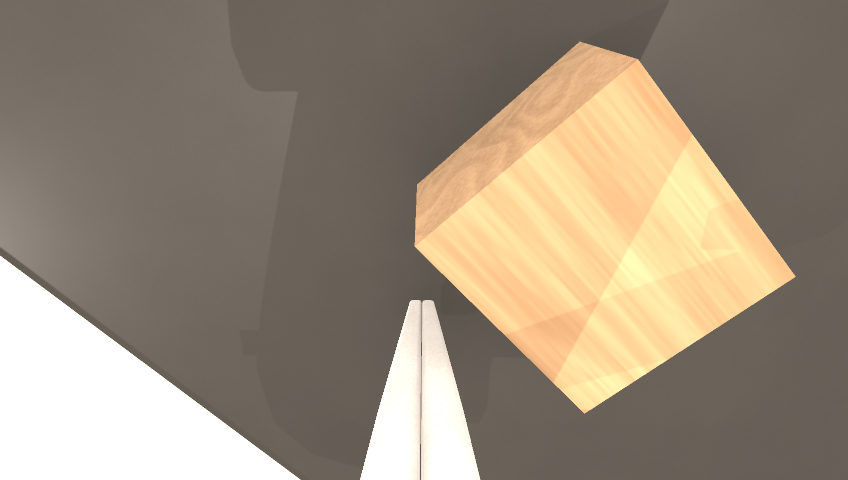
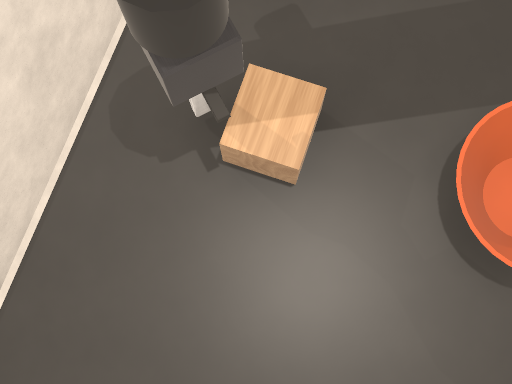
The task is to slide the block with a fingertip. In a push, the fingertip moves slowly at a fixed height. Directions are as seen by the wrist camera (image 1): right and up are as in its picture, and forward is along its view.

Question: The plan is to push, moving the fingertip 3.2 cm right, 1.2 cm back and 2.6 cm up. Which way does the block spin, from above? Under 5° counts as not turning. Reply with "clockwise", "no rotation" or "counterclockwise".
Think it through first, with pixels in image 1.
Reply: The push goes from (421, 317) to (525, 237).
In image 1, it goes mostly right.
The center of mass is at (582, 224). Projected to the push's height, it's at (567, 202).
The push's line passes through the center of mass.
Pushing right, through the center of mass, slides it with almost no turn.
Answer: no rotation
